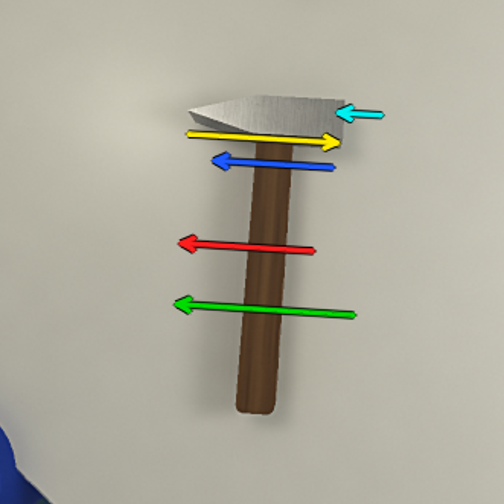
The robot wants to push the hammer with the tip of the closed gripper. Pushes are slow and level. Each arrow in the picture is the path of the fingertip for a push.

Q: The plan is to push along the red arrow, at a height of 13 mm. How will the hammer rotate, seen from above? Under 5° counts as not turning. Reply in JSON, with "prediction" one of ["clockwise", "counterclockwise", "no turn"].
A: {"prediction": "clockwise"}
